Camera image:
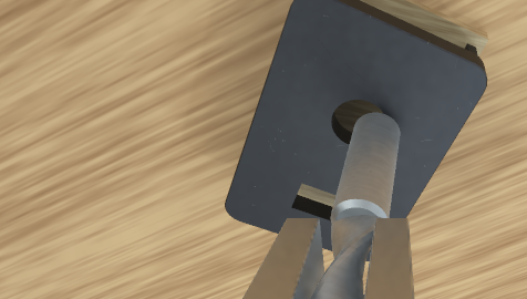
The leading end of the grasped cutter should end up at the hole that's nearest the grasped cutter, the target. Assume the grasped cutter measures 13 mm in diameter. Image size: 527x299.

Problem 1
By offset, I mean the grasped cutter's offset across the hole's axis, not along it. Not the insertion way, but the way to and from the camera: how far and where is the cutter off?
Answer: 0.8 mm too far from the camera
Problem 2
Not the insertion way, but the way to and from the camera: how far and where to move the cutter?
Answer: 0.8 mm closer to the camera
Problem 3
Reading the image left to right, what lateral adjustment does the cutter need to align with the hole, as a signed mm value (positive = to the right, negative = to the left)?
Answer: -5.3 mm
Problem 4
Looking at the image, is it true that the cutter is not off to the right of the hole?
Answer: No
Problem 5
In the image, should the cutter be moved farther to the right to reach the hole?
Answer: No
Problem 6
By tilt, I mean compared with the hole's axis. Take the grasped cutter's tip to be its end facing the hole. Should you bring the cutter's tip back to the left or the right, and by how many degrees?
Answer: The left, 3°
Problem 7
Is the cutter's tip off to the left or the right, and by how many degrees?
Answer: The right, 3°
